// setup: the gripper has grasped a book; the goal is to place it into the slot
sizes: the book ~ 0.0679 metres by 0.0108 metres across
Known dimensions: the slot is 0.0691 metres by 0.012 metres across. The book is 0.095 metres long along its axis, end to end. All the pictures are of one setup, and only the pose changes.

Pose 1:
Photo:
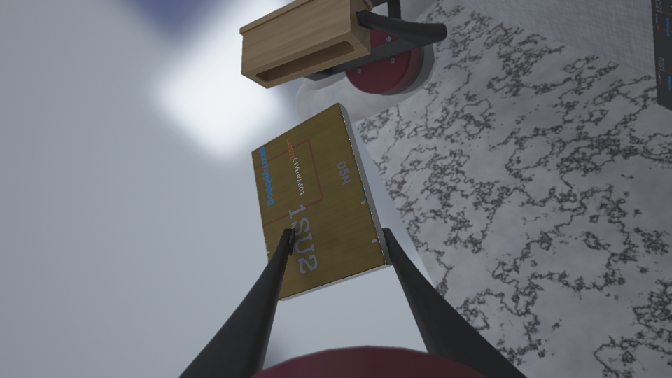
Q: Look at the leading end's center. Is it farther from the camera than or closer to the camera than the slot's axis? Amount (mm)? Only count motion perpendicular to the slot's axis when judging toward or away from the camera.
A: farther, 9.7 mm
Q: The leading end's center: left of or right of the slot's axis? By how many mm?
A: left, 3.1 mm
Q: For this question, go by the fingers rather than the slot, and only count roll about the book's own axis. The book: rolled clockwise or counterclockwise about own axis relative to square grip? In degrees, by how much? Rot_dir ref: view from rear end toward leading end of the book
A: counterclockwise, 32 deg
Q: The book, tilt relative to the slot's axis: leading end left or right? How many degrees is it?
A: left, 11 deg
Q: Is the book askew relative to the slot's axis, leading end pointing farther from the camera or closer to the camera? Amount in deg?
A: farther, 14 deg
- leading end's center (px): [296, 131]
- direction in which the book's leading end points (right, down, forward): [-0.23, -0.89, 0.39]

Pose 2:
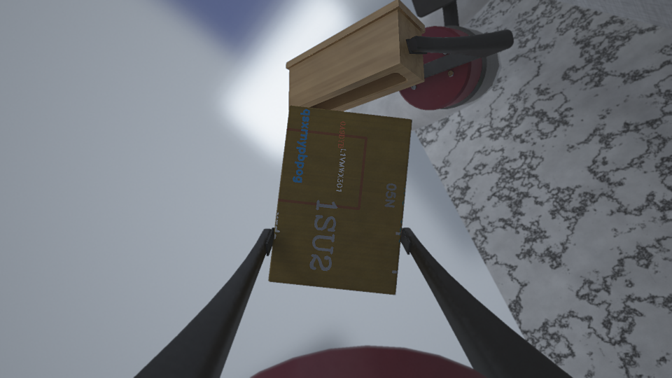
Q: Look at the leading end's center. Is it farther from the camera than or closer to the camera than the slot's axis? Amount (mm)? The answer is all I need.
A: closer, 4.7 mm
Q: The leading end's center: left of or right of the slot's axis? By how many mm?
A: left, 0.1 mm
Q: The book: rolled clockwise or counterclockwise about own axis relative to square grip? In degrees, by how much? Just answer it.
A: 0 deg
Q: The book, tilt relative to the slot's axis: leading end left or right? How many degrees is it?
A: right, 7 deg
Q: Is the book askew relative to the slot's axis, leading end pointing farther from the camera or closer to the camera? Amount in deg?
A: closer, 6 deg
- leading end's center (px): [350, 114]
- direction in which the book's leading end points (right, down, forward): [0.11, -0.99, 0.07]

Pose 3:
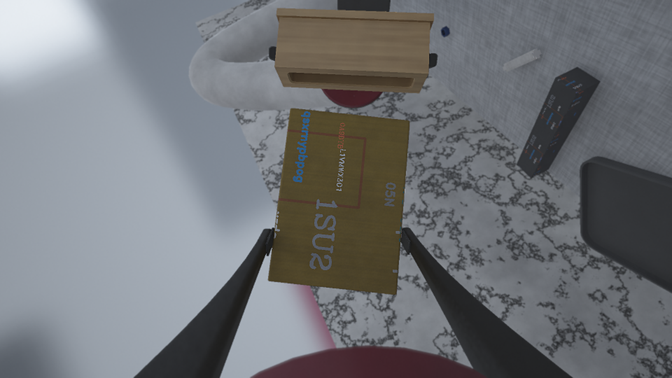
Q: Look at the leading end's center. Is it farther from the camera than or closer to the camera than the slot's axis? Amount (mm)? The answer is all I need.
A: farther, 6.6 mm
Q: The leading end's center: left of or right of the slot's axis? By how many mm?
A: right, 0.9 mm
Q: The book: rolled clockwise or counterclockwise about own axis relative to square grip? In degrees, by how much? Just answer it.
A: counterclockwise, 1 deg
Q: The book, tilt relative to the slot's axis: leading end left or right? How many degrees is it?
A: right, 2 deg
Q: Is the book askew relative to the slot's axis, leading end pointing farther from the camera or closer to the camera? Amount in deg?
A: 0 deg
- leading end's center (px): [349, 117]
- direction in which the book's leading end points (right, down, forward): [0.11, -0.98, 0.14]

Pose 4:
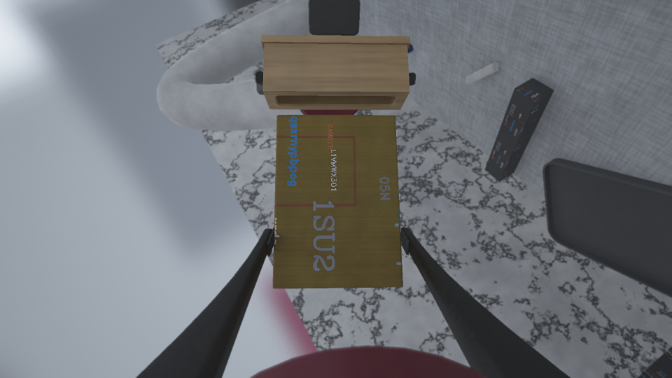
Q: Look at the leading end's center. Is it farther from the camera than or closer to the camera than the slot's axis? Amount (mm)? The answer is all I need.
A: 0.0 mm
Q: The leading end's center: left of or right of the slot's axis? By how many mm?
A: 0.0 mm
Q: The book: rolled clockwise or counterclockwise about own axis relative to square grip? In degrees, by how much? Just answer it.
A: 0 deg
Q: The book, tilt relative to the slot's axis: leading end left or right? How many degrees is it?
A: 0 deg
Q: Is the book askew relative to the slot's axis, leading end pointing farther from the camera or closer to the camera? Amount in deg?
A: 0 deg
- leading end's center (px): [336, 118]
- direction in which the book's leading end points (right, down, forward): [-0.01, -0.98, 0.19]

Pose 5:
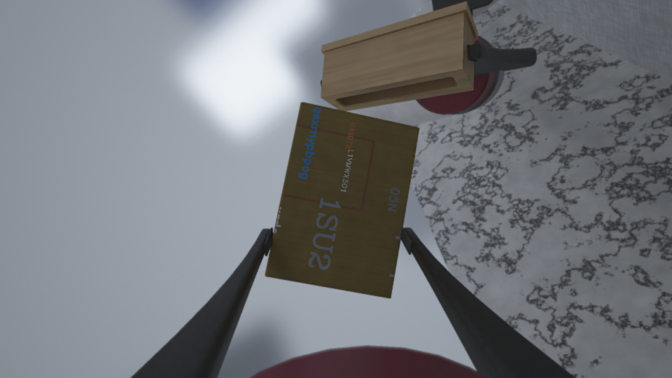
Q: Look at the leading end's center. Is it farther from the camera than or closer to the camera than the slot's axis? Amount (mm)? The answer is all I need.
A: farther, 2.5 mm
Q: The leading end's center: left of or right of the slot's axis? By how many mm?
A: left, 17.4 mm
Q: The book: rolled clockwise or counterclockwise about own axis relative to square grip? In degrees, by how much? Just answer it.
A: clockwise, 4 deg
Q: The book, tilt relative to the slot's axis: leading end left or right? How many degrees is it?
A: right, 7 deg
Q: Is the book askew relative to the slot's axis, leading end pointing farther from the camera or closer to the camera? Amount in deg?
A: closer, 2 deg
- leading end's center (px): [359, 117]
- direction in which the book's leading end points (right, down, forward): [0.19, -0.98, 0.10]

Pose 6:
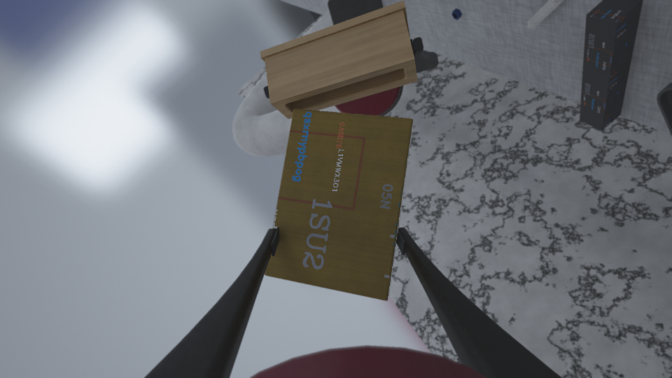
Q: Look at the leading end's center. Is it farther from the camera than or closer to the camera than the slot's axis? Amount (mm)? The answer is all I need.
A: farther, 2.0 mm
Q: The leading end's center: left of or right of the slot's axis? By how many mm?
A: right, 1.9 mm
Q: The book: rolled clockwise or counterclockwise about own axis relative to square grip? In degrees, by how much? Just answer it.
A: counterclockwise, 14 deg
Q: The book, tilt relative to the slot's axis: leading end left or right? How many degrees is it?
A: right, 19 deg
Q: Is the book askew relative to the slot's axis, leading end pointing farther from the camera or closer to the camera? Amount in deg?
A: closer, 6 deg
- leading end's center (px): [352, 116]
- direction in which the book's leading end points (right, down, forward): [0.16, -0.98, 0.09]

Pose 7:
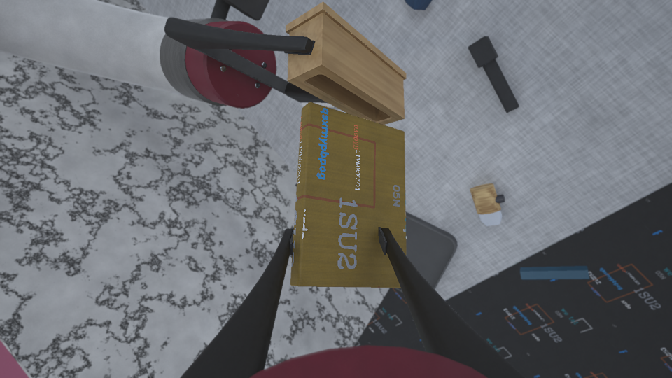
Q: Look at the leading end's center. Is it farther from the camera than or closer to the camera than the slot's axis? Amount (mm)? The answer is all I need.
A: farther, 3.0 mm
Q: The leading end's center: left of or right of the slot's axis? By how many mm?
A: right, 2.1 mm
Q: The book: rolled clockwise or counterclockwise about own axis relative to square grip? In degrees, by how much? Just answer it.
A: clockwise, 29 deg
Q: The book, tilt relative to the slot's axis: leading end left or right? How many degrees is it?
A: right, 1 deg
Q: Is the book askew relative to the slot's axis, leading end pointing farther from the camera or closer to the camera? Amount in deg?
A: farther, 2 deg
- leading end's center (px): [356, 120]
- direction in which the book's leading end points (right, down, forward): [0.03, -0.97, 0.24]

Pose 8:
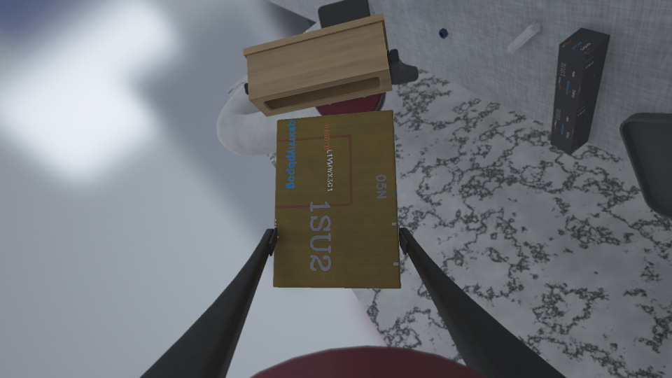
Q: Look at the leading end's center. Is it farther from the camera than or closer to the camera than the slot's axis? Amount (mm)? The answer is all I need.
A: farther, 1.3 mm
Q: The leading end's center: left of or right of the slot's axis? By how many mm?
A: right, 6.1 mm
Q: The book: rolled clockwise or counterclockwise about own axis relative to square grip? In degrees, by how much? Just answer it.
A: counterclockwise, 13 deg
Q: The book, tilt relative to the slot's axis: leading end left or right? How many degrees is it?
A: right, 5 deg
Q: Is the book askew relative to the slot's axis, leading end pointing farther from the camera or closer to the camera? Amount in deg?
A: closer, 3 deg
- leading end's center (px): [334, 118]
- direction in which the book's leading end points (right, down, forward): [-0.01, -0.98, 0.19]
